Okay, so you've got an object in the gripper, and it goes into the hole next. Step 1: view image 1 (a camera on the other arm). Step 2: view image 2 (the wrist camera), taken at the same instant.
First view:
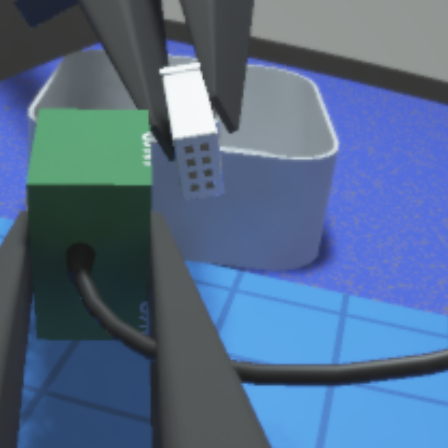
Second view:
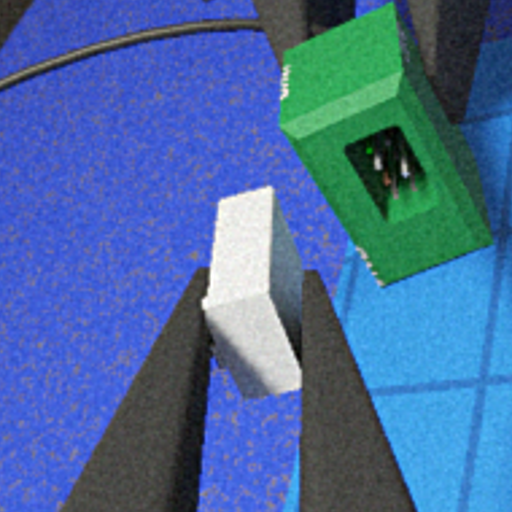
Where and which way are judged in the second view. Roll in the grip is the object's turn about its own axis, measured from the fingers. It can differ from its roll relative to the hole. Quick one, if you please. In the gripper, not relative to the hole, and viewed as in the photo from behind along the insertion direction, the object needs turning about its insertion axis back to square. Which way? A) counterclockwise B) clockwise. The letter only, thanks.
B

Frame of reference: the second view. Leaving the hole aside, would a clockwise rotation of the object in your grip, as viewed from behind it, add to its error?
No

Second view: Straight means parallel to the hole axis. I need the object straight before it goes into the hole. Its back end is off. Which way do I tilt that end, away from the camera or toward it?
Away from the camera.

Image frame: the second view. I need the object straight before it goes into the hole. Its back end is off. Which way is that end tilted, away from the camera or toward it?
Toward the camera.

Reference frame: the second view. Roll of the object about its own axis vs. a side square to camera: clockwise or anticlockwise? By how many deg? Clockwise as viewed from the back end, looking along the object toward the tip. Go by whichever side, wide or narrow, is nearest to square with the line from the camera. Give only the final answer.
anticlockwise, 22 deg

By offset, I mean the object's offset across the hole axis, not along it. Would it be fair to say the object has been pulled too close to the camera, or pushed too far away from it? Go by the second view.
pushed

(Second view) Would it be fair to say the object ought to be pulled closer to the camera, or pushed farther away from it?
pulled

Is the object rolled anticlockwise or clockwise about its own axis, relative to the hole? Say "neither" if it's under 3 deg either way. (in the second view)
clockwise

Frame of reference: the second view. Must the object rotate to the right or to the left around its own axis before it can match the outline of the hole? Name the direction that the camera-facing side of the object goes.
left

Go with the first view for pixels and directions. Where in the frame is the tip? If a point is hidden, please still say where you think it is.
(199, 167)

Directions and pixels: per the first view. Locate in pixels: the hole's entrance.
(86, 167)

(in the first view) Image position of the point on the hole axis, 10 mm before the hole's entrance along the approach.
(88, 141)

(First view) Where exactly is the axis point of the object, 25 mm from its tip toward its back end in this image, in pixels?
(186, 103)

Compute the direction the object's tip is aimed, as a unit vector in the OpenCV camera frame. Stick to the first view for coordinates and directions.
[0.04, 0.62, -0.78]

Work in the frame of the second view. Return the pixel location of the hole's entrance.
(392, 175)

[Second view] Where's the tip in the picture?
(262, 233)

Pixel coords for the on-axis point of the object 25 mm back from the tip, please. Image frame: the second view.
(255, 339)

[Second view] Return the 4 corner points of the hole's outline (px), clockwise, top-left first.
(340, 147), (397, 122), (442, 203), (387, 226)

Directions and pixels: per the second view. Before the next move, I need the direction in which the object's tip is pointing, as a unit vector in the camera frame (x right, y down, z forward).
[0.02, -0.61, 0.79]

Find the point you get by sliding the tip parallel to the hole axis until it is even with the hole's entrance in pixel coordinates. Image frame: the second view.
(262, 231)

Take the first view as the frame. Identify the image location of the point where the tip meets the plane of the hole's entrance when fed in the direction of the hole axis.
(199, 169)
